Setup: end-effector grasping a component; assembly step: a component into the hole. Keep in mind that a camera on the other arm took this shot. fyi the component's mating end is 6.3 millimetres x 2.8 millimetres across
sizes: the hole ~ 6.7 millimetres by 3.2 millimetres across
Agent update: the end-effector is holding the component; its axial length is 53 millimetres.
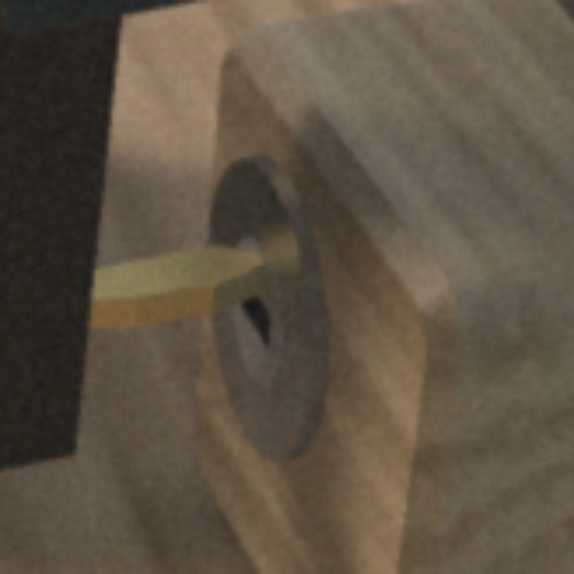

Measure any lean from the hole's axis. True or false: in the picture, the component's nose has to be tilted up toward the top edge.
False

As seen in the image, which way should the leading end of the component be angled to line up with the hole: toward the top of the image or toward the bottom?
bottom

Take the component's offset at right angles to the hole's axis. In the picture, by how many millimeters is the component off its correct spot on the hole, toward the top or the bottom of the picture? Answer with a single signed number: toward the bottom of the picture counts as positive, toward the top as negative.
-3.2 mm

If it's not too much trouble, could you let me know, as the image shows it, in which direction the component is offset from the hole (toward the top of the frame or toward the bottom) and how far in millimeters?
Toward the top of the frame, 3.2 mm

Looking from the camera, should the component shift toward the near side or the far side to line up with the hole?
Far side

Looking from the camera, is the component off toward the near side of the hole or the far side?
Near side

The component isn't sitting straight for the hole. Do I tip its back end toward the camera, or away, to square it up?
Away

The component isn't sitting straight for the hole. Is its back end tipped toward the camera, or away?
Toward

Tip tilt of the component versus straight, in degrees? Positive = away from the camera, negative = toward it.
+4°
